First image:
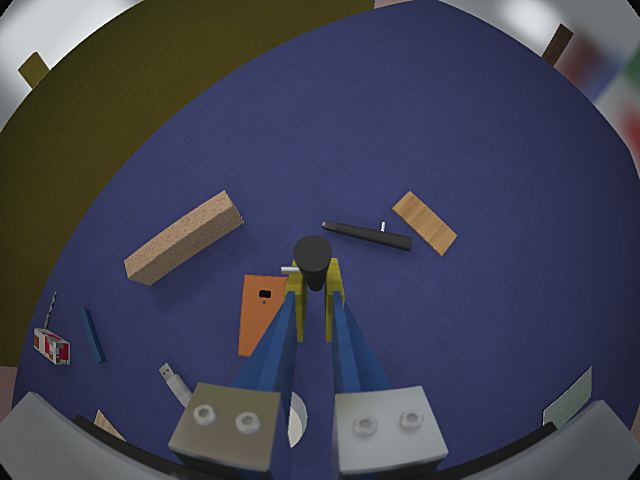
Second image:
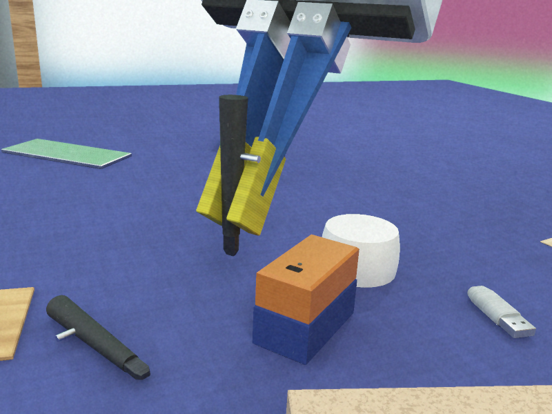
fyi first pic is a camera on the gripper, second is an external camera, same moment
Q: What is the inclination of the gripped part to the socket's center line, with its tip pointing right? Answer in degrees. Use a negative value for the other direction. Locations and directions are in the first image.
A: 0
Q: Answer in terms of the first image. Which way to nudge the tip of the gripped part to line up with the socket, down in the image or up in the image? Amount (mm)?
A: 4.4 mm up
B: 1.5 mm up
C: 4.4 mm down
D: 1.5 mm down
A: C
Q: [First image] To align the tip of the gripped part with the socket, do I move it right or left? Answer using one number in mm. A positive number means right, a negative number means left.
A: -30.8
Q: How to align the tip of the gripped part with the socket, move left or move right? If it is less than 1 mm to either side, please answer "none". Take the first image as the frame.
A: left
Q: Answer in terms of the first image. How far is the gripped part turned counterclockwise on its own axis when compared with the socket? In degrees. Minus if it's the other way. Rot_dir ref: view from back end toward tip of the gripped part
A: 2
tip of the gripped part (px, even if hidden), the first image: [316, 287]
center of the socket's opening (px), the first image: [265, 293]
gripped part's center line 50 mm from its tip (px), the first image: [314, 269]
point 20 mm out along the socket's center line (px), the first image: [256, 289]
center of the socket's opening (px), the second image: [294, 268]
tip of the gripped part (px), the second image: [230, 254]
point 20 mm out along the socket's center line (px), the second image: [297, 227]
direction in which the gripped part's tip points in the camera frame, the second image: [-0.05, 0.93, 0.36]
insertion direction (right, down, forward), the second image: [-0.05, 0.93, 0.36]
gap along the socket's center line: 0.3 mm
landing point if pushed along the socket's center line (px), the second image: [230, 254]
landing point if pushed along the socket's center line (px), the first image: [316, 287]
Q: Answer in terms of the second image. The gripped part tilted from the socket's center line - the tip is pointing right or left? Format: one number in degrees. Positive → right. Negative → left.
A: 0
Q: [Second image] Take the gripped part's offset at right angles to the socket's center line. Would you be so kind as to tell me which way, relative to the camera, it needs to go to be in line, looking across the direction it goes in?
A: Toward the camera
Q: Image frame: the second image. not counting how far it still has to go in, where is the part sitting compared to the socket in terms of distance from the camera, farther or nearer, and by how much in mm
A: farther, 11.3 mm
